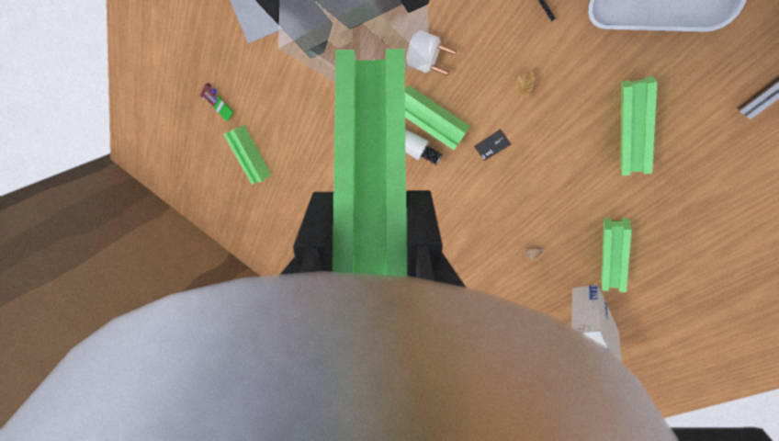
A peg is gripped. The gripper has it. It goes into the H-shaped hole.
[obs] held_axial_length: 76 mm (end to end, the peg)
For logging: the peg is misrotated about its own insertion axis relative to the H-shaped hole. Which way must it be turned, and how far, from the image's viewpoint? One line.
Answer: counterclockwise 34 degrees

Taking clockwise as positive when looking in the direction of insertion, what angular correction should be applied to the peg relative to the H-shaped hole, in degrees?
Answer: -34°

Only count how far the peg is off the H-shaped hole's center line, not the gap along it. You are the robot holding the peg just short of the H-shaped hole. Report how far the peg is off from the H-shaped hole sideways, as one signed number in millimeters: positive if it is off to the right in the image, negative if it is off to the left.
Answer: +5 mm

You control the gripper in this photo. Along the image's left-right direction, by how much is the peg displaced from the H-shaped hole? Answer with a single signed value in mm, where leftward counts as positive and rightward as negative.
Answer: -5 mm

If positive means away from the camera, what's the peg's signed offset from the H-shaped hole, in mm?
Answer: -9 mm

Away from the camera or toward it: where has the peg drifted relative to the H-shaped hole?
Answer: Toward it
